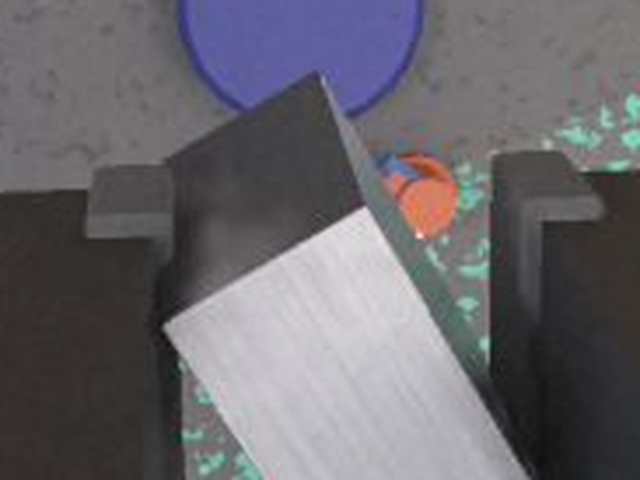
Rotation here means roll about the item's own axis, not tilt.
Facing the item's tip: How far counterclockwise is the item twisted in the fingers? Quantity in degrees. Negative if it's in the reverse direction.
-29

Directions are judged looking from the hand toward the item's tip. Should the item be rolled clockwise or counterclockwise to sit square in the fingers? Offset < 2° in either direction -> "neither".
Clockwise

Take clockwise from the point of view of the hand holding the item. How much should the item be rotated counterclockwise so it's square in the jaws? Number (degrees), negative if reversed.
-29
